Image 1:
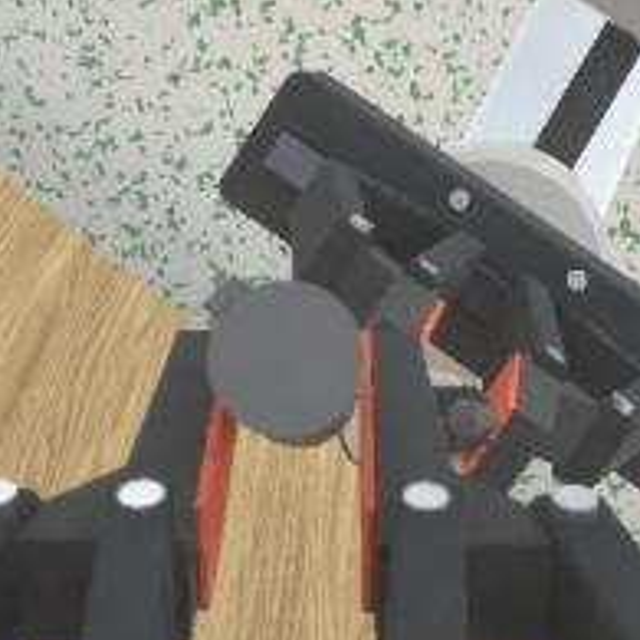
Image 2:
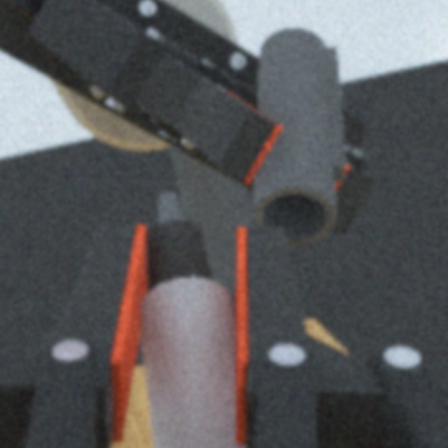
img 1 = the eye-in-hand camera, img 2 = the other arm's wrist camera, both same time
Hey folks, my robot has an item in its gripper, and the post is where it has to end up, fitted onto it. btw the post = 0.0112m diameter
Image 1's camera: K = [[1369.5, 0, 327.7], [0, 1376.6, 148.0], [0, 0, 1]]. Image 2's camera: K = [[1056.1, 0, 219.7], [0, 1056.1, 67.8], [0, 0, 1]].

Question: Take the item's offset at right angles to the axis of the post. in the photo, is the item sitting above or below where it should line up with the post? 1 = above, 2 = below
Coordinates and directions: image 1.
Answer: 1

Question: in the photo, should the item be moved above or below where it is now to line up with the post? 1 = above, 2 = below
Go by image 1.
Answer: 2

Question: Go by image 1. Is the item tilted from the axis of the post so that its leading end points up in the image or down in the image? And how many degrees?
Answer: 2° down

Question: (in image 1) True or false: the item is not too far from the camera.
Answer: True

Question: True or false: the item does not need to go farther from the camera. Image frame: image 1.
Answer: False

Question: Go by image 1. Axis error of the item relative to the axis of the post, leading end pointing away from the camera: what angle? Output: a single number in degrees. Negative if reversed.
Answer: 14

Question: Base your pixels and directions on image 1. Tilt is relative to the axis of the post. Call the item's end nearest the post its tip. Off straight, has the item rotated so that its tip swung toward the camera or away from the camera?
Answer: Away from the camera

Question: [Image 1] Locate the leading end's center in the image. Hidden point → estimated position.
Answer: (301, 389)

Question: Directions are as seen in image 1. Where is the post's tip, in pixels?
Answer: (485, 416)

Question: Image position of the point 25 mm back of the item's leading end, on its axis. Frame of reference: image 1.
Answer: (295, 377)

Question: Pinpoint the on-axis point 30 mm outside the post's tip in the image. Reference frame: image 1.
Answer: (567, 406)

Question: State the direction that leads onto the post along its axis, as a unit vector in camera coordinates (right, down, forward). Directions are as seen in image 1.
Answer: [-0.24, 0.22, 0.94]

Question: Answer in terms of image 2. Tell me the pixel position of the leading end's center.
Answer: (294, 217)

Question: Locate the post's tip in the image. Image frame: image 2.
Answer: (167, 197)

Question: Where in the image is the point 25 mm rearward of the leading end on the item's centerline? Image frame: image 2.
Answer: (294, 134)

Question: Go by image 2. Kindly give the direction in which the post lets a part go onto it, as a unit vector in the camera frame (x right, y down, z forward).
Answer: [0.16, 0.70, -0.70]

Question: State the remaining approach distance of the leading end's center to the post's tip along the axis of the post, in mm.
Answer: 2.1 mm

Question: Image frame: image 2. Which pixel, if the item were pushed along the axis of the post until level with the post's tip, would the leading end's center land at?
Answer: (297, 225)

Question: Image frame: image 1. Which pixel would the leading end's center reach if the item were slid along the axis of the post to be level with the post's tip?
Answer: (297, 390)
